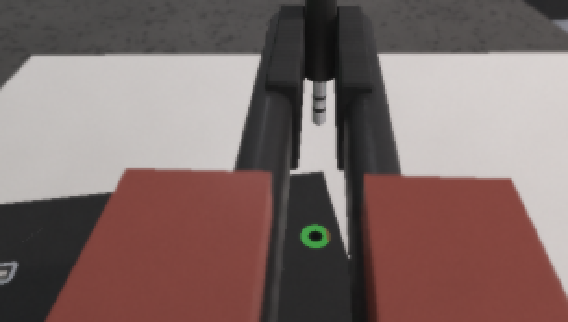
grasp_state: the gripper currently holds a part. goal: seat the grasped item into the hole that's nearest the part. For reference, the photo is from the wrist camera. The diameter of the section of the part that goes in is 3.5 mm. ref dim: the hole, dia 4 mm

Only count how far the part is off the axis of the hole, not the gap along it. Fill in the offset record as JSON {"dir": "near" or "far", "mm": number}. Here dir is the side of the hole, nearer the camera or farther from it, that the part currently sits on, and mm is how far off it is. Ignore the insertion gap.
{"dir": "far", "mm": 4}
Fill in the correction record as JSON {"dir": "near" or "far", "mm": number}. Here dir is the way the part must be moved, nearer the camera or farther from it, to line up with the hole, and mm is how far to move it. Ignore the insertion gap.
{"dir": "near", "mm": 4}
